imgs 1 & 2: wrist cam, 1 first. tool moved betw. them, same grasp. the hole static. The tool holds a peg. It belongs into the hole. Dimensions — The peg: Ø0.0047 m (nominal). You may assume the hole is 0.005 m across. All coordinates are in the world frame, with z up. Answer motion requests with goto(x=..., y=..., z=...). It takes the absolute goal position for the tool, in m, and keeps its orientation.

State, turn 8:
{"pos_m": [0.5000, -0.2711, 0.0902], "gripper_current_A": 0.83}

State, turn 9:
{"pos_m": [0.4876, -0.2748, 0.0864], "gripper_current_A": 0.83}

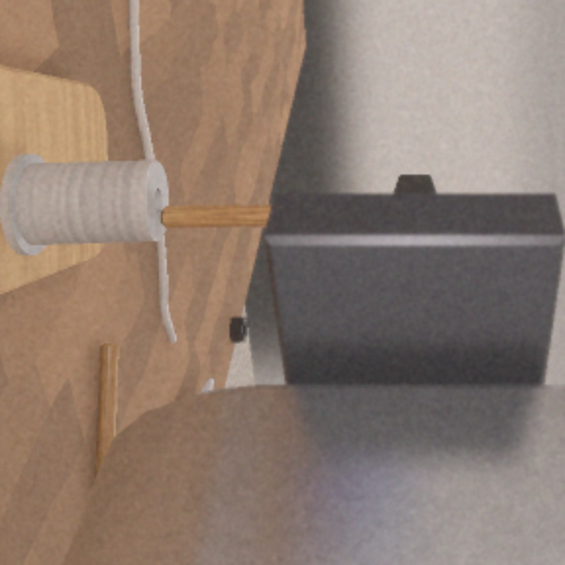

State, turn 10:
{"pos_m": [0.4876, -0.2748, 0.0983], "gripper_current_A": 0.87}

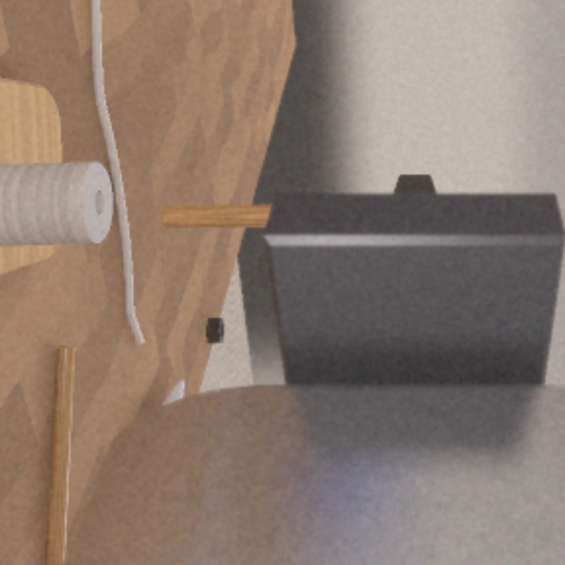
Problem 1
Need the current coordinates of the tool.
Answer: [0.4876, -0.2748, 0.0983]
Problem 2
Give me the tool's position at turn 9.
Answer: [0.4876, -0.2748, 0.0864]
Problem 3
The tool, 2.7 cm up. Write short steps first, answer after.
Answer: Now at [0.4876, -0.2748, 0.0983]
Move by [0.0000, 0.0000, 0.0270]
x: 0.4876 + 0.0000 = 0.4876
y: -0.2748 + 0.0000 = -0.2748
z: 0.0983 + 0.0270 = 0.1253
Answer: goto(x=0.4876, y=-0.2748, z=0.1253)
